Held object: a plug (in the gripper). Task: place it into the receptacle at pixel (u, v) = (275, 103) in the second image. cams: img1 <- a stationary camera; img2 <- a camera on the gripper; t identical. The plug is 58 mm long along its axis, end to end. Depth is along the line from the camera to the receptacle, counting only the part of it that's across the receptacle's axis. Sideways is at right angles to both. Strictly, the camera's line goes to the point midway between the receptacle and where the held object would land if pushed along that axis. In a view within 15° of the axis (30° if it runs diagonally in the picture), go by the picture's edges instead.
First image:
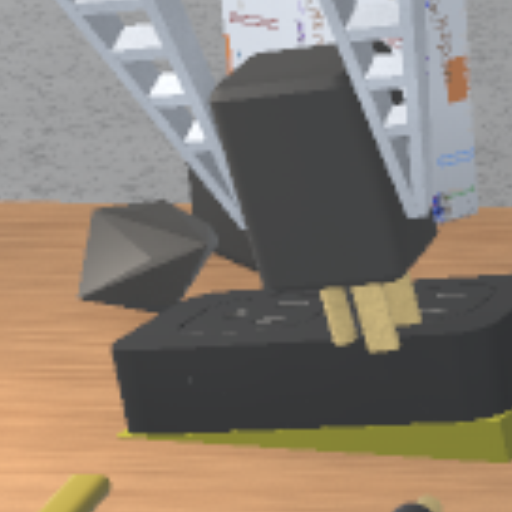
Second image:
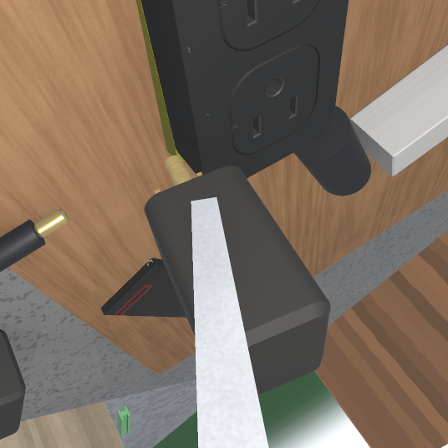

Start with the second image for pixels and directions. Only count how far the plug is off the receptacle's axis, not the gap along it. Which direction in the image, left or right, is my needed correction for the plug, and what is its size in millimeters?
Right, 33 mm
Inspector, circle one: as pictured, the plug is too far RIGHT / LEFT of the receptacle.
Left
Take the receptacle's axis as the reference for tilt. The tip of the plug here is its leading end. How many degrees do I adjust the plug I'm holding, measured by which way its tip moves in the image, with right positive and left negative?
-7°
